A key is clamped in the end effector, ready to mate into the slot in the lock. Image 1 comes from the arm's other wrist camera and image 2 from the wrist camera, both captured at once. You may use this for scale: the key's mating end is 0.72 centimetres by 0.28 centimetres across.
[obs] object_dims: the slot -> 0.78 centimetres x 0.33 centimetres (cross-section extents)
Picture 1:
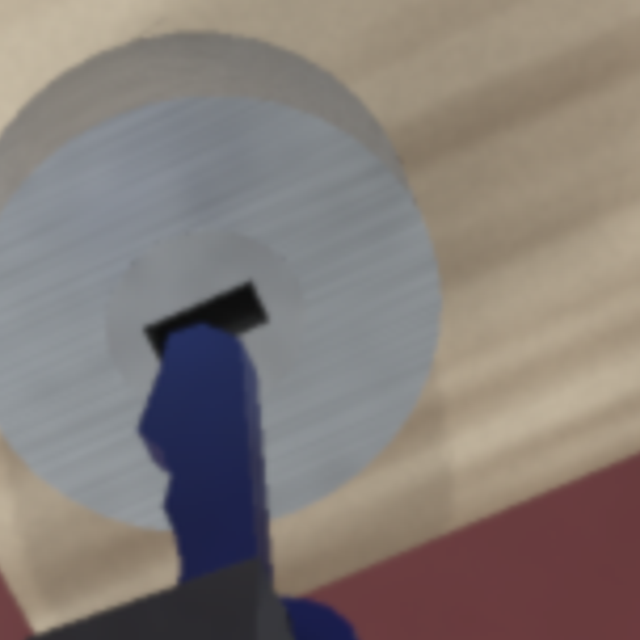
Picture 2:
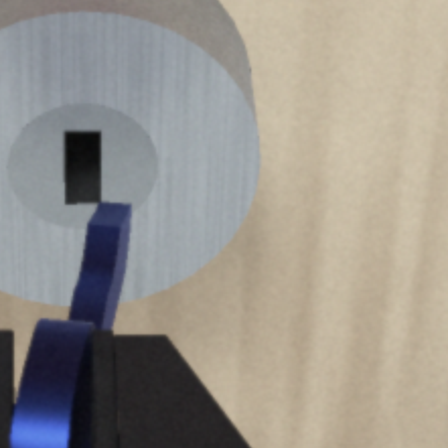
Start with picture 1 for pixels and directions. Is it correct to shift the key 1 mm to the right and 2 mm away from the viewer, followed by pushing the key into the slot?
Not yet. Tilt the key's tail end 5.5 degrees to the right and 9.6 degrees toward the viewer, pivoting on its leading end. Then make that move, and slide it straight in.
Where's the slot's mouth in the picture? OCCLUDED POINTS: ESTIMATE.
(206,324)
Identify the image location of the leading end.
(193,345)
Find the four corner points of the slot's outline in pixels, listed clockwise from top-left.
(142,327), (251,279), (270,321), (162,368)
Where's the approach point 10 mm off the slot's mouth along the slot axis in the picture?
(222,392)
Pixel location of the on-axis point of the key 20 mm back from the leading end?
(204,551)
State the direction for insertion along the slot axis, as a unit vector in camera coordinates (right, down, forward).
[-0.10, -0.57, 0.82]
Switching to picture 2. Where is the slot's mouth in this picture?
(82,167)
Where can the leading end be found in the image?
(115,214)
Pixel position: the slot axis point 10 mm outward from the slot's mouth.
(84,235)
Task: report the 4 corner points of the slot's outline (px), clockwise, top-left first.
(63,130), (101,129), (101,203), (64,204)
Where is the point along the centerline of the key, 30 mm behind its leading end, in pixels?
(66,408)
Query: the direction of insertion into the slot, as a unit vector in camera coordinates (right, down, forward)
[0.00, -0.68, 0.73]
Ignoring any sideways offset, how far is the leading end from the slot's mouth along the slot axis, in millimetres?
8 mm
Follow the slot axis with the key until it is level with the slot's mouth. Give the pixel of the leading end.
(113,161)
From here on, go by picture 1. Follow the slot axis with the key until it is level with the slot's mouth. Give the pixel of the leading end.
(182,294)
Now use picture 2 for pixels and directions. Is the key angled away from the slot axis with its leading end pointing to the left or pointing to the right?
Right
